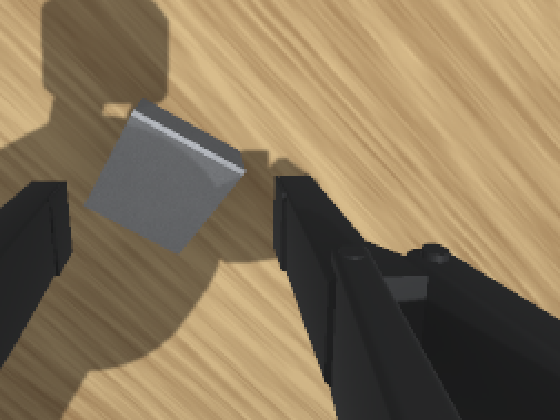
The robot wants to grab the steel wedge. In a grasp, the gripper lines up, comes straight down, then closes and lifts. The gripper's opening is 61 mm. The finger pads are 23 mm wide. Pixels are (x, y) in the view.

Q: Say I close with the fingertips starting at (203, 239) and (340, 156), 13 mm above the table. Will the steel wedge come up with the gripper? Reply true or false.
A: false
